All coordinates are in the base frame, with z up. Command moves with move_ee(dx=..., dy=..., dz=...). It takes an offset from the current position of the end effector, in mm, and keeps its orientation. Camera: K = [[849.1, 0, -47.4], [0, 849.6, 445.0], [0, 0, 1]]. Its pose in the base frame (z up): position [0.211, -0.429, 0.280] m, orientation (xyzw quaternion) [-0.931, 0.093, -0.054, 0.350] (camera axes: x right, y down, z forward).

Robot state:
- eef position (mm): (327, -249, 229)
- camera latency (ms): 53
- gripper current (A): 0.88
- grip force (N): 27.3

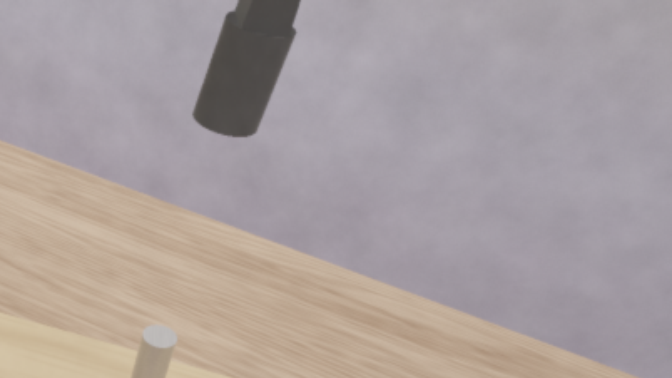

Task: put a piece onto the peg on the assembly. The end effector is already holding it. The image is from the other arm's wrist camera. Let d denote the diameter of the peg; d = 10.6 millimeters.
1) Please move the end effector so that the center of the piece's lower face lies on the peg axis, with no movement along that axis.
move_ee(dx=0, dy=2, dz=0)

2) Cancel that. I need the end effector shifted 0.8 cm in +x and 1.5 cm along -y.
move_ee(dx=8, dy=-15, dz=0)

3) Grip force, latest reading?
27.3 N
